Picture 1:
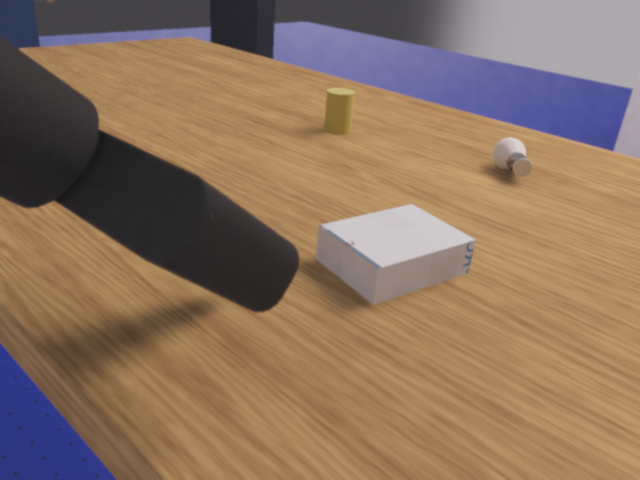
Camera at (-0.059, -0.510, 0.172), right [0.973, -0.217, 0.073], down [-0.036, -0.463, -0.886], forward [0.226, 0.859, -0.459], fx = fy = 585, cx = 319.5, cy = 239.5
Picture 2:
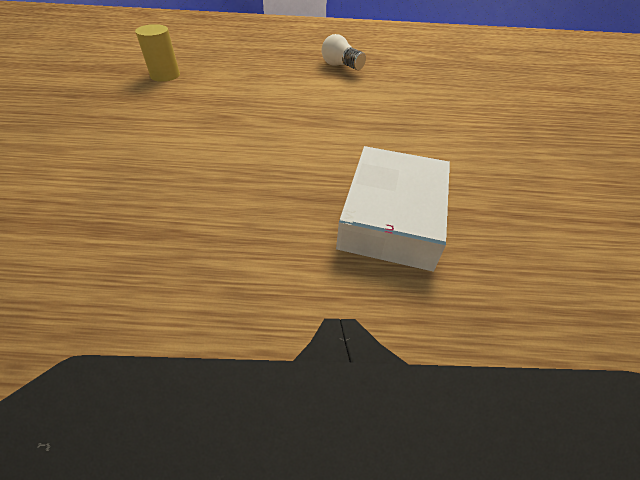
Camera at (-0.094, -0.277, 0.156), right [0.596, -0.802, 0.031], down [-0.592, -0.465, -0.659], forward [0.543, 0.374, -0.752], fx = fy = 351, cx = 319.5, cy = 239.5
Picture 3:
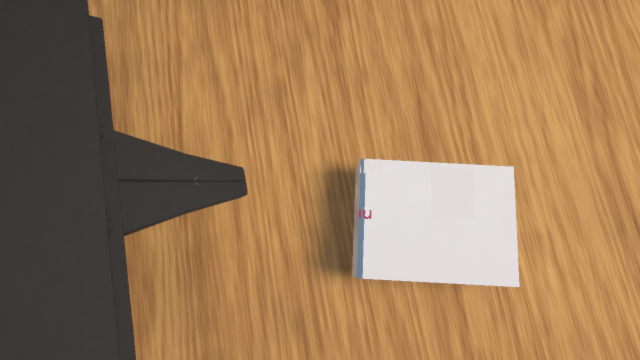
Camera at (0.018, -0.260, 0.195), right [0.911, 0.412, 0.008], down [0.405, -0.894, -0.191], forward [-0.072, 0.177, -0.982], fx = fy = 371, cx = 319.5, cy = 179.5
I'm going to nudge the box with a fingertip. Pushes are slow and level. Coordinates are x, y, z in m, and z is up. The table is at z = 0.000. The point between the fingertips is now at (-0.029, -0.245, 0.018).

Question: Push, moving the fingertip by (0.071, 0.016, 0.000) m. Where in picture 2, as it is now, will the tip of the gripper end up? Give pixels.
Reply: (388, 216)

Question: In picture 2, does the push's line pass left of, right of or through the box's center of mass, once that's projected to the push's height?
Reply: Through it

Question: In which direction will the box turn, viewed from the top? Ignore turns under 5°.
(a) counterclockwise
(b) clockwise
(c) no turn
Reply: c
